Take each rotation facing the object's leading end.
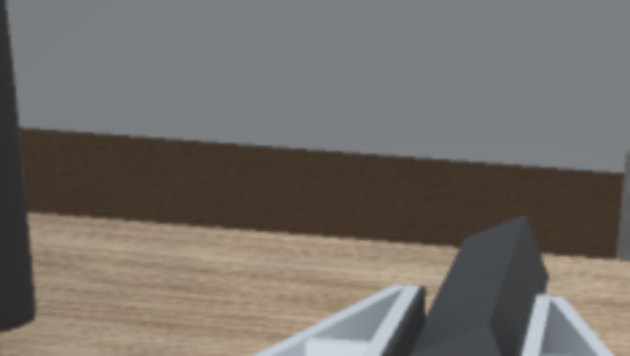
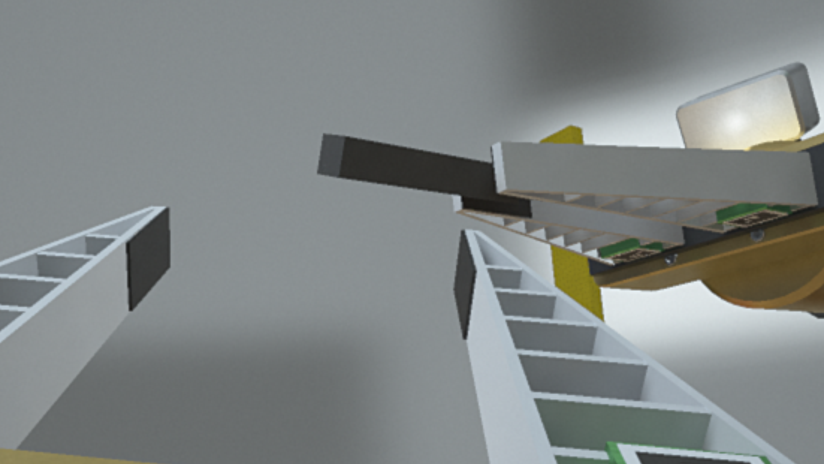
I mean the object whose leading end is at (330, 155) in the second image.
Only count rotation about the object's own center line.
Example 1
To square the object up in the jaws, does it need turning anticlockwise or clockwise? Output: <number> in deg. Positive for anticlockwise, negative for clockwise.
25.3
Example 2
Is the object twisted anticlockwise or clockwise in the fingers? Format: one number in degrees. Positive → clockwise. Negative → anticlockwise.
25.3
